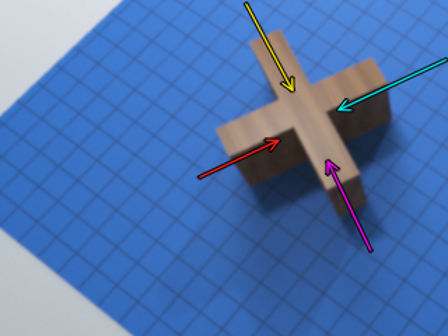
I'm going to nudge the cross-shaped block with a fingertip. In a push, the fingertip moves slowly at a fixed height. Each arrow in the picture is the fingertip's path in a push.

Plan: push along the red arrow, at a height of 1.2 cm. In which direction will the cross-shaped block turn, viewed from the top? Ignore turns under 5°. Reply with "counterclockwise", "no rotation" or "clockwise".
no rotation
